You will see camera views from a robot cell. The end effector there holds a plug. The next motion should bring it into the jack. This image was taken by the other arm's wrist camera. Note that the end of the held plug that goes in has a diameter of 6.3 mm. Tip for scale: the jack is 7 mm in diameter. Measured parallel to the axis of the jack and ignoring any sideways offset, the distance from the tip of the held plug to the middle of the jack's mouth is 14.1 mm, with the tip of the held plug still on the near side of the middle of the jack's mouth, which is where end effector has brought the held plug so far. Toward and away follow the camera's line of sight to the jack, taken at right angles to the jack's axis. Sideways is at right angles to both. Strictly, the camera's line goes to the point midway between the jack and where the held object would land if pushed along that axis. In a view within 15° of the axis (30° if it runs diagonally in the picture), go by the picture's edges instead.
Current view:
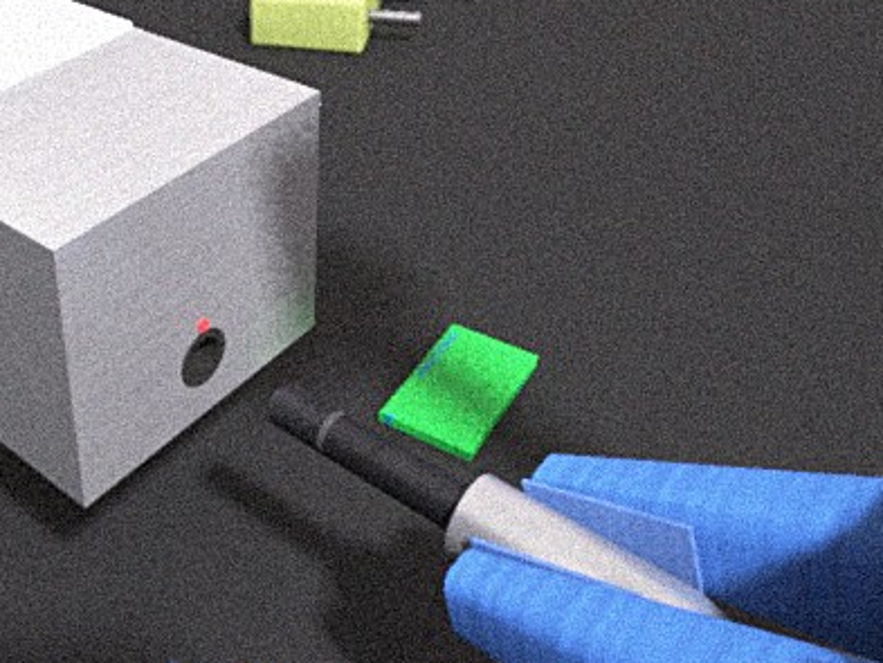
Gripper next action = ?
It's lined up and straight, so slide it straight in.

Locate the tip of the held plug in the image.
(277, 401)

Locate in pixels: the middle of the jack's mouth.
(203, 357)

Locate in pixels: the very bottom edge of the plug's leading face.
(270, 415)

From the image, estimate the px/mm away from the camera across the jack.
3.5

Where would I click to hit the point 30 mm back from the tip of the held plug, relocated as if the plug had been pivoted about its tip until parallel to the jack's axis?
(469, 514)

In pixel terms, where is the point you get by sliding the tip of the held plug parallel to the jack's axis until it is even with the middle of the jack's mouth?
(203, 357)
